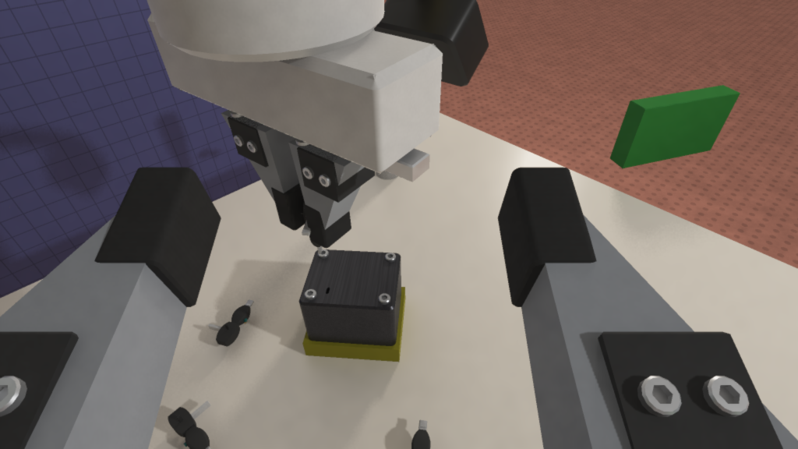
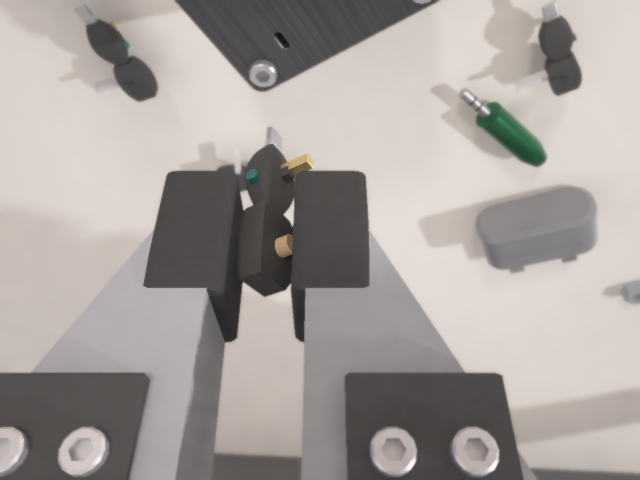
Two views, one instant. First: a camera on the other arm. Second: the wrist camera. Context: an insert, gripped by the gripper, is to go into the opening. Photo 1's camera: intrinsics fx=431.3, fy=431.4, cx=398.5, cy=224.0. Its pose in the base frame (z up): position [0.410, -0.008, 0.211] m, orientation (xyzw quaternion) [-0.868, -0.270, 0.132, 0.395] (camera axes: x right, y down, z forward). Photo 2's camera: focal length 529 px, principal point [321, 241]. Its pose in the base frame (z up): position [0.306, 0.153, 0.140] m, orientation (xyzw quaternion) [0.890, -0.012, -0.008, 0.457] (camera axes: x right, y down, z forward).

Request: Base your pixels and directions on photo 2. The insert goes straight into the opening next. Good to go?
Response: Yes. It's lined up and straight, so slide it straight in.
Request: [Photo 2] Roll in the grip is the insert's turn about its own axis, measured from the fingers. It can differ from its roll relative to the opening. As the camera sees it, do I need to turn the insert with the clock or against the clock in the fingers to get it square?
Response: with
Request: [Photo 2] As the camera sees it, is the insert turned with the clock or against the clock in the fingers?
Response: against
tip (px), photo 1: [320, 251]
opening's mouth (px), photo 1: [327, 290]
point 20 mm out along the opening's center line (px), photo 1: [322, 262]
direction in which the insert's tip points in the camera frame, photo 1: [0.02, 0.76, 0.65]
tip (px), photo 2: [274, 133]
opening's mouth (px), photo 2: [282, 40]
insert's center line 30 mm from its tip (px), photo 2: [263, 279]
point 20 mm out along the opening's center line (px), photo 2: [276, 105]
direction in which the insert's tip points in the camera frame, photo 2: [0.00, -0.81, 0.58]
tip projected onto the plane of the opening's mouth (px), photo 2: [282, 40]
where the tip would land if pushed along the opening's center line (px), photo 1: [327, 290]
